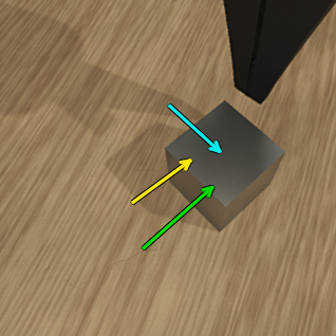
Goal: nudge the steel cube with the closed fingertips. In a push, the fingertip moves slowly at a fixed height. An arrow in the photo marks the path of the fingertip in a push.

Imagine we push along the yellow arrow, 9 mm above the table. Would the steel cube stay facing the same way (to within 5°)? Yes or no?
No
